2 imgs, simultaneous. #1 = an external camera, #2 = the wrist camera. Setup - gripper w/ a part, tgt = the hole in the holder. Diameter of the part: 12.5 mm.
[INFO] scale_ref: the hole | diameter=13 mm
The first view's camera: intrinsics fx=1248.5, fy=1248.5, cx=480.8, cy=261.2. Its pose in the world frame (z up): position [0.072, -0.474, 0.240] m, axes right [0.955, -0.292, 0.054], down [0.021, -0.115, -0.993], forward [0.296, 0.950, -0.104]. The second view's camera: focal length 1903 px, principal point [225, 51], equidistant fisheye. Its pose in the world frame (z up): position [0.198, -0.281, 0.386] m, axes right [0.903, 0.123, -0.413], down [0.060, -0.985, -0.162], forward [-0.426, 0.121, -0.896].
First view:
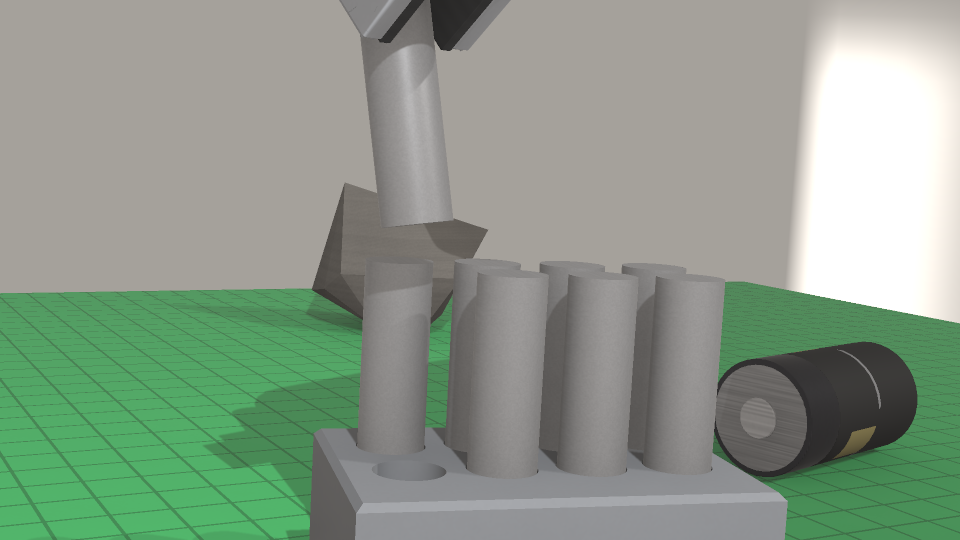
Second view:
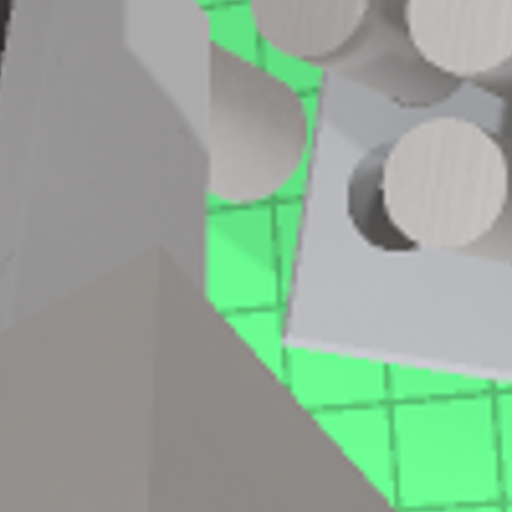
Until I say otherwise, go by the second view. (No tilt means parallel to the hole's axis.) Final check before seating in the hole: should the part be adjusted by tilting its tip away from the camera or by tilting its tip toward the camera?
It should be adjusted by tilting its tip 9° away from the camera.
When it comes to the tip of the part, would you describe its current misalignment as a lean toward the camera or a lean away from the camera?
Toward
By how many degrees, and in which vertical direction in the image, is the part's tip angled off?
6° down
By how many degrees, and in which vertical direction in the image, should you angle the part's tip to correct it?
6° up
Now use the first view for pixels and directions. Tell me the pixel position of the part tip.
[417, 224]
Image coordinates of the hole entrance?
[409, 470]
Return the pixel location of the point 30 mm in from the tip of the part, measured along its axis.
[398, 49]
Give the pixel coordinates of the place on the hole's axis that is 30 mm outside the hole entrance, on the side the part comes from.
[417, 299]
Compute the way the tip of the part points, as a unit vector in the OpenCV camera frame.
[0.11, 0.99, 0.02]
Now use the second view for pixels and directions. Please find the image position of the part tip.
[249, 138]
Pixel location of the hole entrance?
[399, 195]
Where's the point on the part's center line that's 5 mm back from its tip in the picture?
[222, 124]
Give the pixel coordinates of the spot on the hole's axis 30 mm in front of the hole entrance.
[301, 168]
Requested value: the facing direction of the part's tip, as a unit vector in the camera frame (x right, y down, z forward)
[0.51, 0.29, 0.81]
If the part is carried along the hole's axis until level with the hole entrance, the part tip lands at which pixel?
[398, 182]
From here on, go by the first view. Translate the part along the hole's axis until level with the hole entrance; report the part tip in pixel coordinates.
[405, 468]
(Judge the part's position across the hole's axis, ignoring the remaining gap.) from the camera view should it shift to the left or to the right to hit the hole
to the right
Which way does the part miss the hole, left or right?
left
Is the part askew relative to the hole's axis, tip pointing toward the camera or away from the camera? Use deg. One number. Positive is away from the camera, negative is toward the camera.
-5
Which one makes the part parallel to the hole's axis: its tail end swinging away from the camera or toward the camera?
Toward
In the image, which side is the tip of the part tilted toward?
Right
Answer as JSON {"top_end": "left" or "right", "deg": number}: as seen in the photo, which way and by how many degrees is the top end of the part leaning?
{"top_end": "left", "deg": 9}
